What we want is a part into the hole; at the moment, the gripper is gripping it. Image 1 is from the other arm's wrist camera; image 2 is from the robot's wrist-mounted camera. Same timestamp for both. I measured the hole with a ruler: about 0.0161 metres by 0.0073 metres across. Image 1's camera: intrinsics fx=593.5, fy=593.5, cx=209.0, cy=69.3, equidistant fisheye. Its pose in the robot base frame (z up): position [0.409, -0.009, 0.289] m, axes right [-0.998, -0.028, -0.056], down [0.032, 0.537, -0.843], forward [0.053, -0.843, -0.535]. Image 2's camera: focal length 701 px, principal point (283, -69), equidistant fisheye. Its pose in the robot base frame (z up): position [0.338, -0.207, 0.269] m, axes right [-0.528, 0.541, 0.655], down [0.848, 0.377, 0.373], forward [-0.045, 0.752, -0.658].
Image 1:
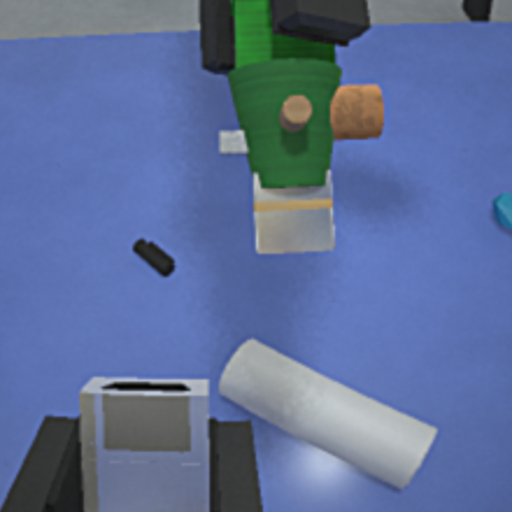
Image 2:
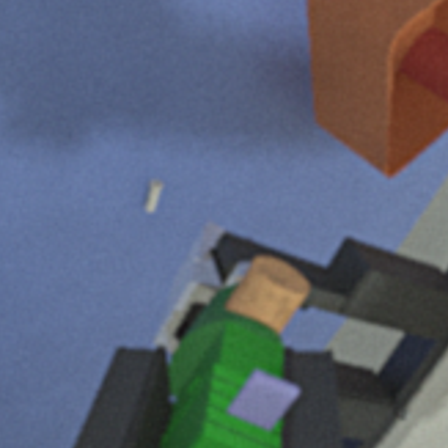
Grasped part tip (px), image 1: (294, 252)
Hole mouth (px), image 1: (146, 386)
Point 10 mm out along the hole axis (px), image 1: (146, 335)
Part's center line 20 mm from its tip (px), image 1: (289, 149)
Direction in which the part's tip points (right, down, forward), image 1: [0.02, 0.95, -0.31]
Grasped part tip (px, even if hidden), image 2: (240, 286)
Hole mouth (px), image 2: (195, 325)
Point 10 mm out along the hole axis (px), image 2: (191, 344)
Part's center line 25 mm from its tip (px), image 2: (232, 345)
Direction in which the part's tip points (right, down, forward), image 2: [0.00, 0.04, 1.00]
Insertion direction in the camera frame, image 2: [0.00, 0.05, 1.00]
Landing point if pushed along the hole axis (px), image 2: (246, 242)
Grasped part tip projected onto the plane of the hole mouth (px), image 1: (296, 383)
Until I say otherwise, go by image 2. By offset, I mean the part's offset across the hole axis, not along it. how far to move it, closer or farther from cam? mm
farther, 26.6 mm
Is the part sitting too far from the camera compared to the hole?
No
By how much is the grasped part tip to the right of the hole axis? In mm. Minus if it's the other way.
+8.6
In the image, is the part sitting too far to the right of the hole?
Yes
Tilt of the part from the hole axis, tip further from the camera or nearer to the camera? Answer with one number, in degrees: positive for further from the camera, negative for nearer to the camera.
0
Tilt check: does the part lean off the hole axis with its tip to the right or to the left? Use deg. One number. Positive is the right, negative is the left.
0
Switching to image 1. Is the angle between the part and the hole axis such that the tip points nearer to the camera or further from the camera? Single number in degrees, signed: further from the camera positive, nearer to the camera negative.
0
